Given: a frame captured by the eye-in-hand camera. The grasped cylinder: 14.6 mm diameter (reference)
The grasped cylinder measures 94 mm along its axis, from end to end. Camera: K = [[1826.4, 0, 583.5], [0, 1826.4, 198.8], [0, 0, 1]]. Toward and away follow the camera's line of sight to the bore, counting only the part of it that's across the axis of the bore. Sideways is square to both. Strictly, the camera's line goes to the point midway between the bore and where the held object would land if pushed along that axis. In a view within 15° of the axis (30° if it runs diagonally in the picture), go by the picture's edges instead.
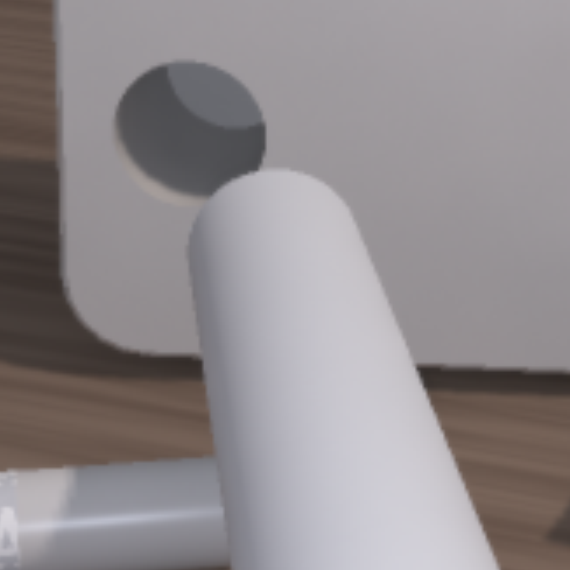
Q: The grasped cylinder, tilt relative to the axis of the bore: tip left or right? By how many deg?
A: 11 degrees left
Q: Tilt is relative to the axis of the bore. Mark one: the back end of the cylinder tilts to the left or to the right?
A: right
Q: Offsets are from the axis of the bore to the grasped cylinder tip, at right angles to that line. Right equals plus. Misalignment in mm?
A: 11.7 mm
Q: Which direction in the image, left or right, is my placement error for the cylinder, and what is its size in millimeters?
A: Right, 11.7 mm
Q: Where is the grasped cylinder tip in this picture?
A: x=274, y=250
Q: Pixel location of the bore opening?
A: x=189, y=135
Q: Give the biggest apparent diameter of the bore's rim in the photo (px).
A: 155
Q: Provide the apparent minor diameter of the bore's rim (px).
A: 143
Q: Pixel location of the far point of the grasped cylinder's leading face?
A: x=239, y=324
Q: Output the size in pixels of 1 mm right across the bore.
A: 9.9
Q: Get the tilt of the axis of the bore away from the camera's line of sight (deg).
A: 19
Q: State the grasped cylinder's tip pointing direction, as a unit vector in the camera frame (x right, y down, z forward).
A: [-0.25, -0.31, 0.92]
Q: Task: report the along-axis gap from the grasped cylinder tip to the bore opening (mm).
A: 33.7
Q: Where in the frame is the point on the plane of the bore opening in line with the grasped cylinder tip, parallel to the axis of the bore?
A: x=314, y=141
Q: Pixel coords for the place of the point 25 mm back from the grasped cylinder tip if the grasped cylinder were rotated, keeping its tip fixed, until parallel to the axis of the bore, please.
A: x=231, y=365
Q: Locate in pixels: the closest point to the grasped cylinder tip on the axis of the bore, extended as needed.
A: x=123, y=243
